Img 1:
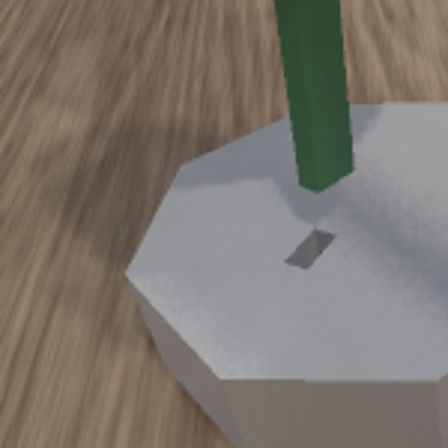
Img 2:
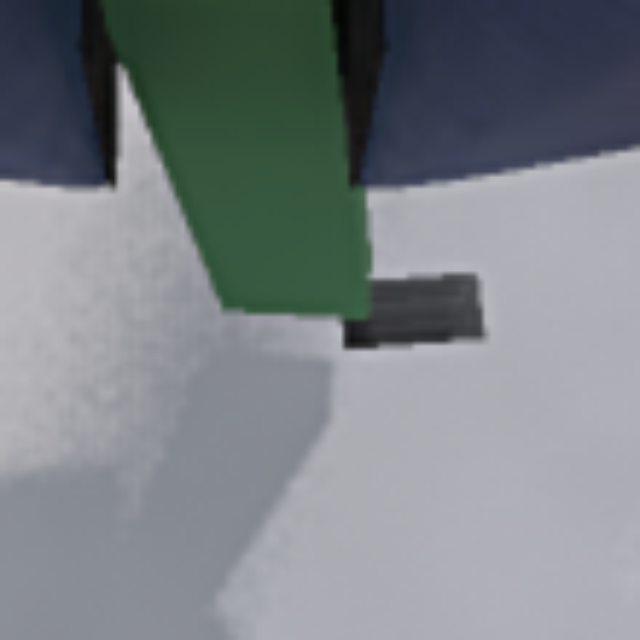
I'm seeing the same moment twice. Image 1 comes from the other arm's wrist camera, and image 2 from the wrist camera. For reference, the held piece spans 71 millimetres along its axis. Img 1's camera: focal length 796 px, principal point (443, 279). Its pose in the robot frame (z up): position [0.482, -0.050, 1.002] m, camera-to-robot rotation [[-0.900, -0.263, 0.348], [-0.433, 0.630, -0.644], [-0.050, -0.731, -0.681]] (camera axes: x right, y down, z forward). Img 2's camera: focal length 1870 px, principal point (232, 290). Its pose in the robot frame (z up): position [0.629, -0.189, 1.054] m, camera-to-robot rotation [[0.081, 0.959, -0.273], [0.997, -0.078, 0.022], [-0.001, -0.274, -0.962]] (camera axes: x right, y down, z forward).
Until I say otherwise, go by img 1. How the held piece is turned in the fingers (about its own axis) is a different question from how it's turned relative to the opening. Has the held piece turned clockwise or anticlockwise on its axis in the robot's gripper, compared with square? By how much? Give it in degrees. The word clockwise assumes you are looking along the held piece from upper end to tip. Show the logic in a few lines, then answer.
Across its tip, its midline runs from (309, 189) to (345, 167)
Square in the fingers, that would run from (310, 190) to (343, 166)
So it's rolled about 5° clockwise
Final answer: 5 deg clockwise

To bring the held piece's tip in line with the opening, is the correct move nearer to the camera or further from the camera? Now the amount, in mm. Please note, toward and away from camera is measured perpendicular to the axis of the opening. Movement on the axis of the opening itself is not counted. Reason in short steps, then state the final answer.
Img 1: tip at (327, 178), opening at (311, 248)
Img 2: tip at (297, 282), opening at (411, 310)
Let g be the gap along the axis, d the offset away from img 1's camera, and s the offset to the right in img 1
s ≈ 7.4 mm
In img 1 it looks 16.2 mm out along the axis: 0.77 g + 0.64 d - 0.02 s = 16.2
In img 2 it looks -1.0 mm out along the axis: 0.28 g - 0.86 d + 0.43 s = -1.0
Solving: g = 13.5 mm, d = 9.3 mm
Final answer: 9.3 mm nearer

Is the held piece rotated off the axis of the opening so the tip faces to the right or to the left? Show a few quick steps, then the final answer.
Tip at (327, 178)
30 mm back along its center line: (314, 61)
If it were straight, that would be at (307, 67)
The difference has a component of 8.2 px to the right
At about 4.53 px/mm, that's 8.2 / 4.53 = 1.8 mm
Its upper end leans asin(1.8 / 30) = 3° that way, so its tip points to the left
Final answer: left

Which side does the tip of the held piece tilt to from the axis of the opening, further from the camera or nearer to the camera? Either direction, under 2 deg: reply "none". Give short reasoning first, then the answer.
Tip at (327, 178)
30 mm back along its center line: (314, 61)
If it were straight, that would be at (307, 67)
The difference has a component of 5.0 px further from the camera
At about 2.13 px/mm, that's 5.0 / 2.13 = 2.3 mm
Its upper end leans asin(2.3 / 30) = 4° that way, so its tip points nearer to the camera
Final answer: nearer

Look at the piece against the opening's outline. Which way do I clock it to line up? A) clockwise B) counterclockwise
B

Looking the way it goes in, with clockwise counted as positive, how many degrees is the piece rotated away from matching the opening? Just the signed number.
+10
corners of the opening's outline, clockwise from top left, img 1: (314, 228), (337, 235), (307, 269), (283, 262)
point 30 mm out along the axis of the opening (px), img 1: (288, 146)
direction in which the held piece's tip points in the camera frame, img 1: [0.01, 0.79, 0.61]
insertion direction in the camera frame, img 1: [0.05, 0.73, 0.68]
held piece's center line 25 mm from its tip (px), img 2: (276, 198)
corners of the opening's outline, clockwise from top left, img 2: (337, 283), (477, 272), (485, 339), (344, 350)
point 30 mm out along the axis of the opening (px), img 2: (444, 216)
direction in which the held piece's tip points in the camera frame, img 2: [0.10, 0.26, 0.96]
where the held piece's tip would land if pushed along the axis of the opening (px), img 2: (293, 321)
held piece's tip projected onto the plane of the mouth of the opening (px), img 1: (335, 221)
